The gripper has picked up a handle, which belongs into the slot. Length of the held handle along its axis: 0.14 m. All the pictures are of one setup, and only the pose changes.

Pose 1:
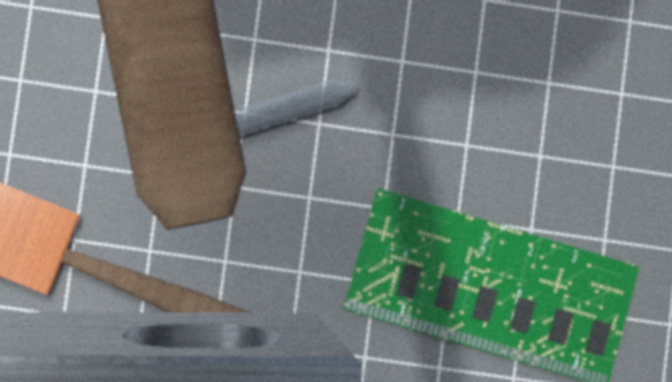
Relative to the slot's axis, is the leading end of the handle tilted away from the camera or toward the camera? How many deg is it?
Toward, 9 degrees

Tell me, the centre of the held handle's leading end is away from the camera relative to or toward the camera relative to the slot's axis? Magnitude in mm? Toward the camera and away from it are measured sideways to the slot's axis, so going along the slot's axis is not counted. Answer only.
Away, 0.1 mm

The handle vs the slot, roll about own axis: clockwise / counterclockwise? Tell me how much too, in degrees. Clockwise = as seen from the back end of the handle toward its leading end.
Counterclockwise, 13 degrees

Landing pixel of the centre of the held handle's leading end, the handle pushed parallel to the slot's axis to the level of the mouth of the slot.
(197, 335)

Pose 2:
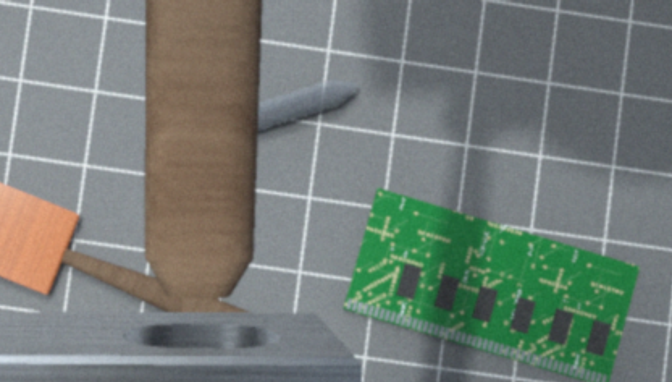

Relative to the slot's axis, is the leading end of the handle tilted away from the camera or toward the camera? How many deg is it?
0 degrees

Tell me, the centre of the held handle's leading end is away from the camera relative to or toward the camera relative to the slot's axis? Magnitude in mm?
Away, 2.7 mm

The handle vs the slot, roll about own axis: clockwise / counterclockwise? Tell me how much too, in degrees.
Clockwise, 4 degrees

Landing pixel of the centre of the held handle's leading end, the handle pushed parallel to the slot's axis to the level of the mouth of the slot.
(197, 330)

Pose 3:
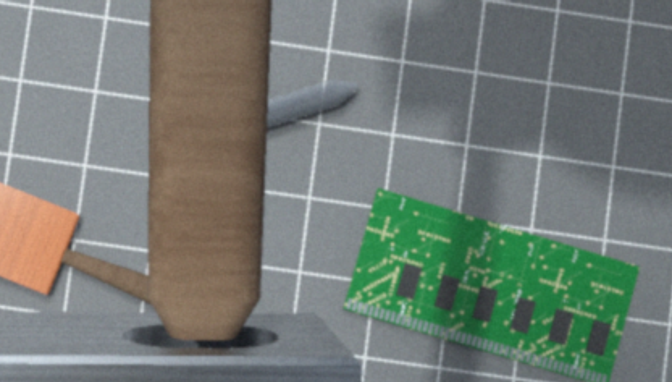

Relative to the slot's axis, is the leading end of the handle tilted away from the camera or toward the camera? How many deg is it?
0 degrees

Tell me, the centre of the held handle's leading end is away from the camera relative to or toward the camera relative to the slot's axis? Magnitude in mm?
Toward, 2.0 mm

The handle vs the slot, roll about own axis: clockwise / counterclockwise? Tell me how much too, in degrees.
0 degrees

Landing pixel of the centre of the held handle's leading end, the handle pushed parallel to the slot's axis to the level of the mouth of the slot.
(202, 339)
